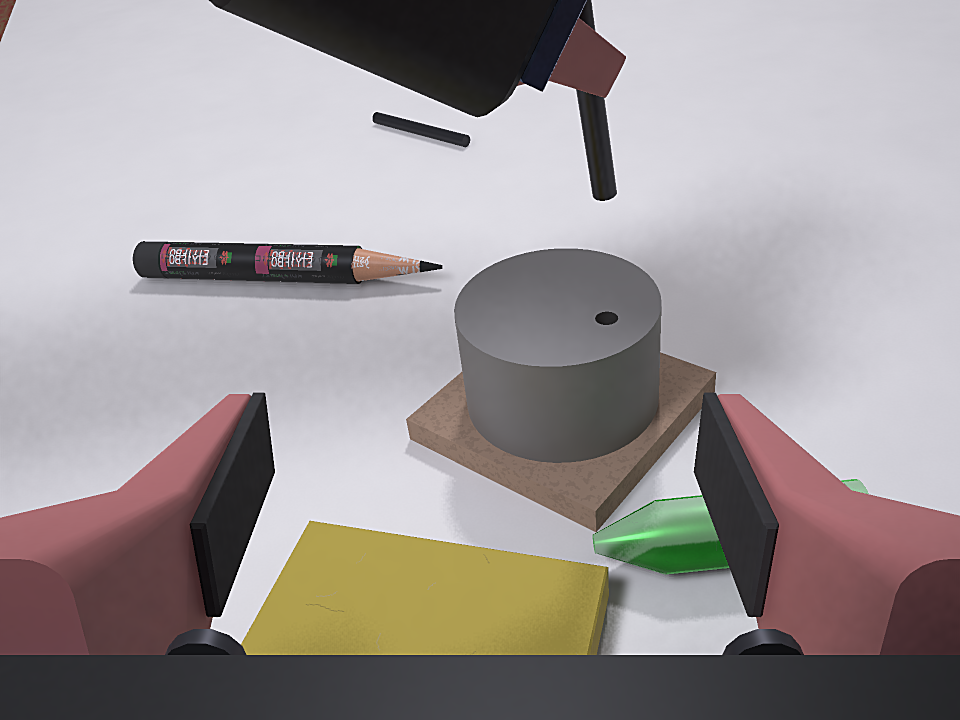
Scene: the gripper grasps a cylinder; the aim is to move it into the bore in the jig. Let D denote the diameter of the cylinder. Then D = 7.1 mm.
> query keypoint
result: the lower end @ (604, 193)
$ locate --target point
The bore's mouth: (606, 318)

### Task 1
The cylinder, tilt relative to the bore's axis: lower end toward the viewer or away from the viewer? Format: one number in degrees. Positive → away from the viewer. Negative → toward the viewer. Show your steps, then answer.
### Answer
Lower end at (604, 193)
30 mm back along its center line: (591, 99)
If it were straight, that would be at (603, 93)
The difference has a component of 4.7 px toward the viewer
At about 1.46 px/mm, that's 4.7 / 1.46 = 3.2 mm
Its tail end leans asin(3.2 / 30) = 6° that way, so its lower end points away from the viewer
Answer: 6
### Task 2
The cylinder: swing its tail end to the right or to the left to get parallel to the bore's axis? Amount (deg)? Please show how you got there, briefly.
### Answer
Lower end at (604, 193)
30 mm back along its center line: (591, 99)
If it were straight, that would be at (603, 93)
The difference has a component of 11.9 px to the left
At about 3.78 px/mm, that's 11.9 / 3.78 = 3.1 mm
Its tail end leans asin(3.1 / 30) = 6° that way, so its lower end points to the right
Answer: 6° right
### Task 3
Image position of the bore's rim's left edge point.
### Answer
(595, 318)
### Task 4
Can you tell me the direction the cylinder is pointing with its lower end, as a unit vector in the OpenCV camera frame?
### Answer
[0.21, 0.71, 0.68]
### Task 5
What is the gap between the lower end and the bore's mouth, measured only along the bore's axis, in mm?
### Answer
44.2
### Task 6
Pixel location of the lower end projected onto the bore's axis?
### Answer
(604, 193)
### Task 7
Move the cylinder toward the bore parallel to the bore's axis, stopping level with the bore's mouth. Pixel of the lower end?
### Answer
(606, 318)
